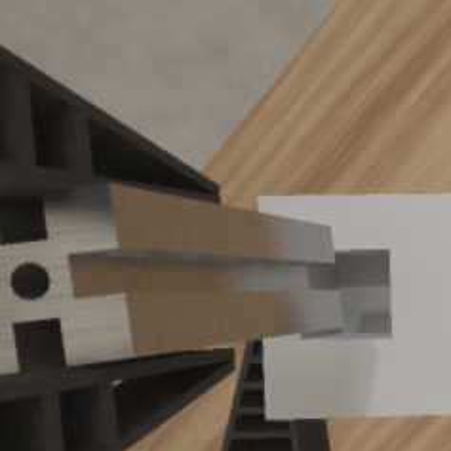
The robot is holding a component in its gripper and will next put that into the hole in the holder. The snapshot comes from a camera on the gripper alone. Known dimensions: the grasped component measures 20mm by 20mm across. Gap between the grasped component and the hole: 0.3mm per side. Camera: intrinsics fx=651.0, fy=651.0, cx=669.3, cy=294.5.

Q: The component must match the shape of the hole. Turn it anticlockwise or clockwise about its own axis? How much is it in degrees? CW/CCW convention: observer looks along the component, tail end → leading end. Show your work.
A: Across its leading end, its midline runs from (278, 232) to (292, 333)
Matched to the hole, that would run from (284, 231) to (287, 334)
So it's rolled about 6° anticlockwise
Final answer: 6° clockwise
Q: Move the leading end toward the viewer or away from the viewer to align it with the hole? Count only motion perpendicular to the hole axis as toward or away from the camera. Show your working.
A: Leading end at (285, 282), hole at (345, 294)
Gap along the axis ≈ 22.2 mm
Pushed straight in, it lands at (337, 282)
Its miss has a component of 6.9 px away from the viewer
Scale that way ≈ 4.45 px/mm
Offset = 6.9 / 4.45 = 1.6 mm
Final answer: Toward
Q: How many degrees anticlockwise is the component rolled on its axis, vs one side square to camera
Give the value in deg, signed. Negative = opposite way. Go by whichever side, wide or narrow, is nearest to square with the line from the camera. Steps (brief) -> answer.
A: Across its leading end, its midline runs from (278, 232) to (292, 333)
Square to the camera, that would run from (285, 231) to (285, 334)
So it's rolled about 8° anticlockwise
Final answer: 8
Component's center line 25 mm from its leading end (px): (200, 282)
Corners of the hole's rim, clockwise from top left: (297, 250), (389, 249), (392, 338), (300, 340)
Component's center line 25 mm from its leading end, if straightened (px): (199, 283)
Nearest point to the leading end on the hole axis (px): (294, 297)
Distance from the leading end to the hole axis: 3.2 mm
